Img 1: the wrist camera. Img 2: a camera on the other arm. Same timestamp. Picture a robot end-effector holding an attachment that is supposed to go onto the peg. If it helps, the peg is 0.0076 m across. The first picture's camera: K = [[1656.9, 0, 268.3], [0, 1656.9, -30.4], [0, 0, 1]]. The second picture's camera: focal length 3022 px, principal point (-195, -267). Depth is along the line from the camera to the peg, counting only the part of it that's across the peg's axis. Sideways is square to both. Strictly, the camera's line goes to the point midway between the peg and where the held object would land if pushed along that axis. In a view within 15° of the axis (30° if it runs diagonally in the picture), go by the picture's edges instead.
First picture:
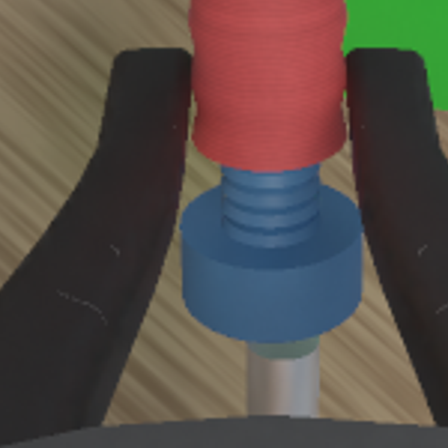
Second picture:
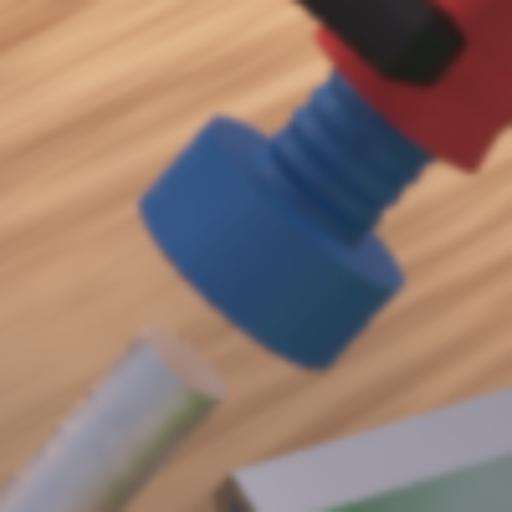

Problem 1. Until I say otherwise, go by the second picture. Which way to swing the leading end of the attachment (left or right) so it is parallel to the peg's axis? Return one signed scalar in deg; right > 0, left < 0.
0.3

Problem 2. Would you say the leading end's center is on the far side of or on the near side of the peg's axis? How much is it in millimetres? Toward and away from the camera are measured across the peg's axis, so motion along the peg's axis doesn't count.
1.2 mm to the far side

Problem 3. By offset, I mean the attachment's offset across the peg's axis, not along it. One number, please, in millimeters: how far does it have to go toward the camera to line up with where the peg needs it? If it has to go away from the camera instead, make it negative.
+1.2 mm

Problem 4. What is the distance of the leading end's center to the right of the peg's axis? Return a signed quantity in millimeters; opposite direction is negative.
-1.1

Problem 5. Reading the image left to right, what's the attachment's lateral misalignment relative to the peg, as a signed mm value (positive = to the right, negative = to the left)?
-1.1 mm

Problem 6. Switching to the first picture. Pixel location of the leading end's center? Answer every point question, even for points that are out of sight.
(272, 292)

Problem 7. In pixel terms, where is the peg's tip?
(282, 338)

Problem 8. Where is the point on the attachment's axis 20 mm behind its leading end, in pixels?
(269, 114)

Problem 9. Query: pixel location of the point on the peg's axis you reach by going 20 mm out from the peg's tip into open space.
(283, 166)

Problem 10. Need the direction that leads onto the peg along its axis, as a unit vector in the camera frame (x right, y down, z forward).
[0.00, 0.93, 0.38]

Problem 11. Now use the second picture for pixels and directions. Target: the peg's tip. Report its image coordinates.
(185, 361)

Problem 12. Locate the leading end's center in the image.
(232, 283)

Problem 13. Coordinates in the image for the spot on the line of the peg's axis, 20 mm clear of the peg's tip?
(365, 158)

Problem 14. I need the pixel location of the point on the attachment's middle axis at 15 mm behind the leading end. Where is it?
(368, 131)

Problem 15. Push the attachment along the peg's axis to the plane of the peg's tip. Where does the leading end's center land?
(177, 346)

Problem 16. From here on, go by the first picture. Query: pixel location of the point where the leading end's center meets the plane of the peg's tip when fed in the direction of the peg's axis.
(272, 346)

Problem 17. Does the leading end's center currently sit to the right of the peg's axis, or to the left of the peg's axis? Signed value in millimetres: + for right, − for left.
-1.1

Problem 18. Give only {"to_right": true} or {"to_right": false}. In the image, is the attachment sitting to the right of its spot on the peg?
{"to_right": false}
